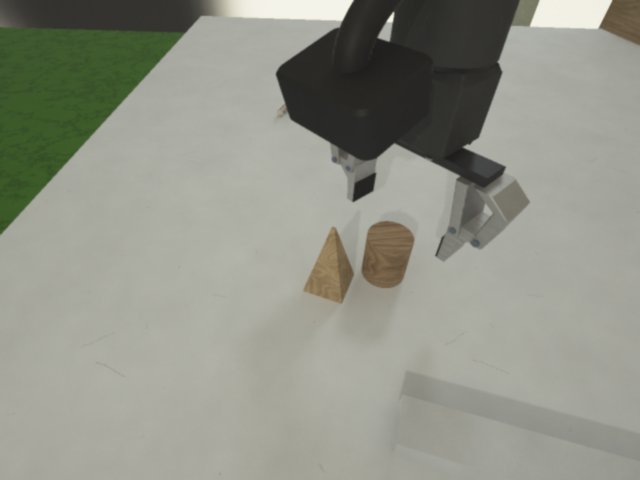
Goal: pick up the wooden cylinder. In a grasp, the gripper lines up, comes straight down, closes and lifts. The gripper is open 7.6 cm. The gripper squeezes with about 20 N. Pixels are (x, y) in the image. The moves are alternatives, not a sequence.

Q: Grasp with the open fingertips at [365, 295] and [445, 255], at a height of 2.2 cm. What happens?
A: A finger catches its edge, and pushes it aside.

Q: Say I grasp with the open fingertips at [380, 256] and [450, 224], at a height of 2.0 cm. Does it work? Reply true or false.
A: false

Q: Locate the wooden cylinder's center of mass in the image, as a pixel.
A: [386, 254]

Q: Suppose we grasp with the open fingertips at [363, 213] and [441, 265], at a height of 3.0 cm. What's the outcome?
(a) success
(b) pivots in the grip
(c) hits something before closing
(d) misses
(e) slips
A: a

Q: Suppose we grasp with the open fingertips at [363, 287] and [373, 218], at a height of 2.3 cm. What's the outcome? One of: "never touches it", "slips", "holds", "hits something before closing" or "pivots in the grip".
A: holds

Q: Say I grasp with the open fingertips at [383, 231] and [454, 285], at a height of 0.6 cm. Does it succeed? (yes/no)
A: no

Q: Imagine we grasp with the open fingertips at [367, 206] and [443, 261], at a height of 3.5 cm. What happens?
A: It's held firmly, and lifts cleanly.

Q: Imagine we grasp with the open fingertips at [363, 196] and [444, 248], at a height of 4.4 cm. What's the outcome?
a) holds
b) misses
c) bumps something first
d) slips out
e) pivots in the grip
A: b

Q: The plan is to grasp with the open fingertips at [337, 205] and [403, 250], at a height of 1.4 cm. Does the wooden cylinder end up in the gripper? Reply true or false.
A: false
